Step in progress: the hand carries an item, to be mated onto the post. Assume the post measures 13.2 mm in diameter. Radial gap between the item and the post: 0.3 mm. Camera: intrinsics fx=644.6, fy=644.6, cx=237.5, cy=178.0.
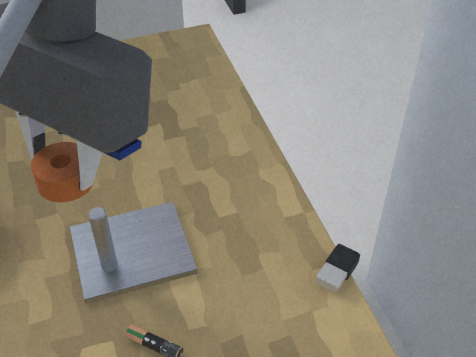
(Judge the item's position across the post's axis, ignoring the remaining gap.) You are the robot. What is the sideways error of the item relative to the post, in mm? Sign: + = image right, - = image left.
-15.4 mm
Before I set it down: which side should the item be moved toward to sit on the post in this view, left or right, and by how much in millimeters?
Right, 15.4 millimeters
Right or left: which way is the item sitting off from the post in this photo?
left
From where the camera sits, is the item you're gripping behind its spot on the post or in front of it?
Behind
